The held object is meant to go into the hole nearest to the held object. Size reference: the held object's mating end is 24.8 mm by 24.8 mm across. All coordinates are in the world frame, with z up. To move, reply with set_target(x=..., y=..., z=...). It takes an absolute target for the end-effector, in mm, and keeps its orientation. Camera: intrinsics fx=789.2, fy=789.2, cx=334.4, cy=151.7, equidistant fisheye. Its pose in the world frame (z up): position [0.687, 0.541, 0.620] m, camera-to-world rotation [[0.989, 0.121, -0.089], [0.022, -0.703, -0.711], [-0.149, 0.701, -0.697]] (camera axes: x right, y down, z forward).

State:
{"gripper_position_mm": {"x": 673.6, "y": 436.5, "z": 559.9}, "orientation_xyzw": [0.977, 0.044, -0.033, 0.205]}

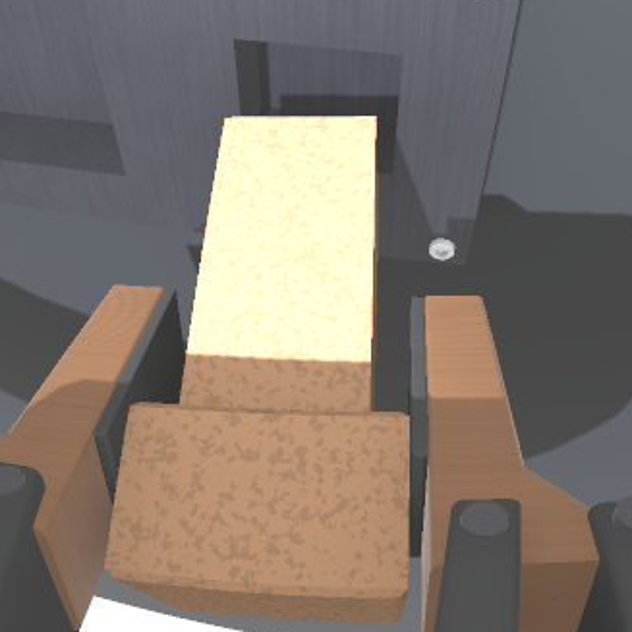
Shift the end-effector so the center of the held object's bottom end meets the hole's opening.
set_target(x=674.3, y=442.8, z=552.7)
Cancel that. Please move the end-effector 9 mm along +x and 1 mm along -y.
set_target(x=682.6, y=435.5, z=559.9)
